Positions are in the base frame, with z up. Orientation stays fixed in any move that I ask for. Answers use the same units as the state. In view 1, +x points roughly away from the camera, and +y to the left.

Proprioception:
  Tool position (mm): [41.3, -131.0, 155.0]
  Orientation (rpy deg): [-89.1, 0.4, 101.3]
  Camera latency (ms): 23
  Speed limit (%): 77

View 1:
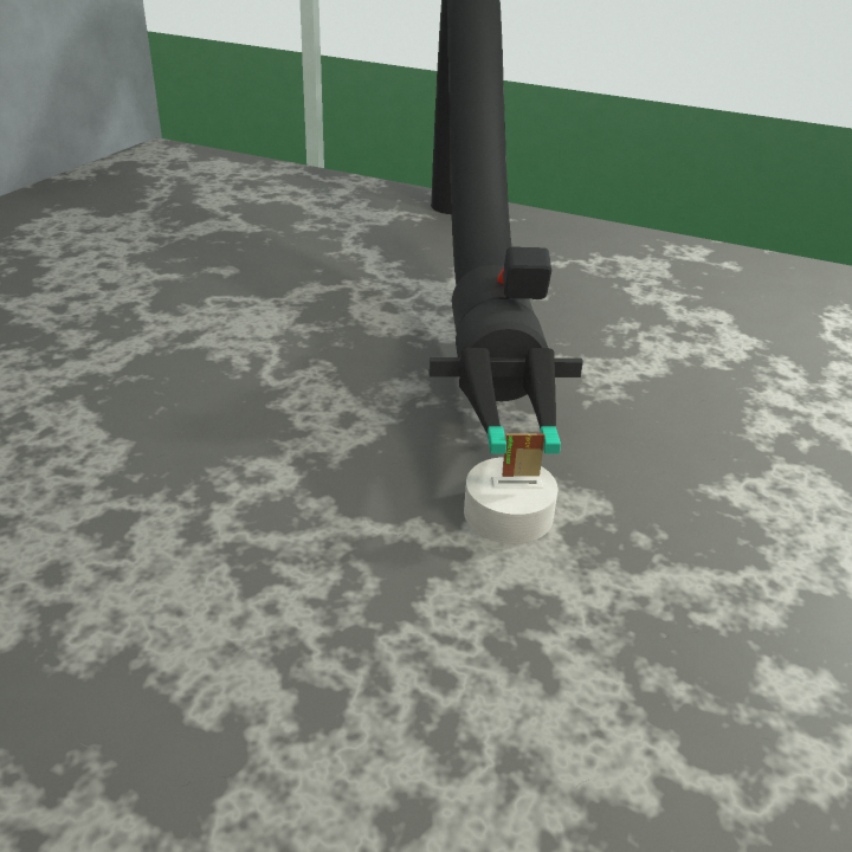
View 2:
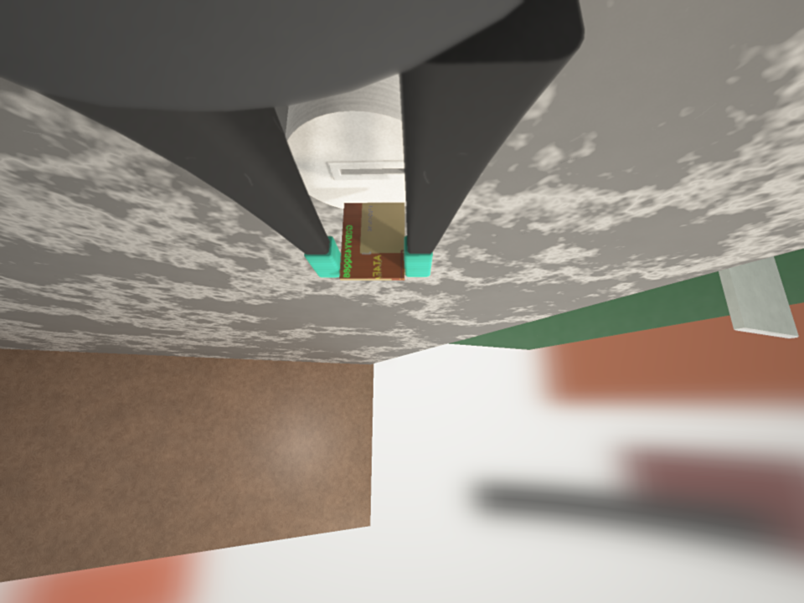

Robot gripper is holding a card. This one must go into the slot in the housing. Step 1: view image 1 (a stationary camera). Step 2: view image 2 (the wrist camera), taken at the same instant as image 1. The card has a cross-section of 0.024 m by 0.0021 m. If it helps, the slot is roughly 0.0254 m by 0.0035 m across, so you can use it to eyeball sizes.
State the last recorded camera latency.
23 ms
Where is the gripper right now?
[41.3, -131.0, 155.0]
